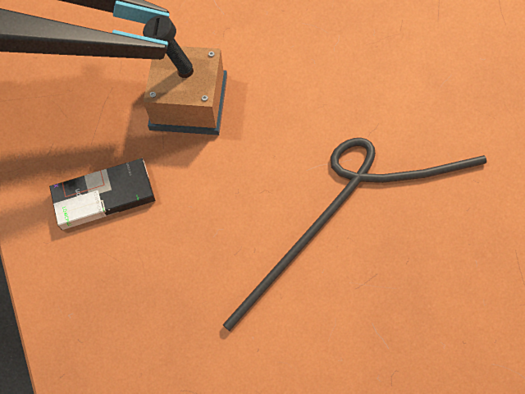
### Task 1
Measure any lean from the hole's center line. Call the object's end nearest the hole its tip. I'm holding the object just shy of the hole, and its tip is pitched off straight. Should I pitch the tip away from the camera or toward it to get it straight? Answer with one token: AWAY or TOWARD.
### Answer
AWAY
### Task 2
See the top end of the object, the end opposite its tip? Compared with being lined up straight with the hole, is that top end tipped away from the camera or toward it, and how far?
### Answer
Away from the camera, 5 degrees.
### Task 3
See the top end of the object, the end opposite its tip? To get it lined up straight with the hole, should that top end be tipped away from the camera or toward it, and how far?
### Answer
Toward the camera, 5 degrees.
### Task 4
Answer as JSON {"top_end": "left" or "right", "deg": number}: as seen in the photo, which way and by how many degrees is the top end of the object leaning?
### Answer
{"top_end": "left", "deg": 16}
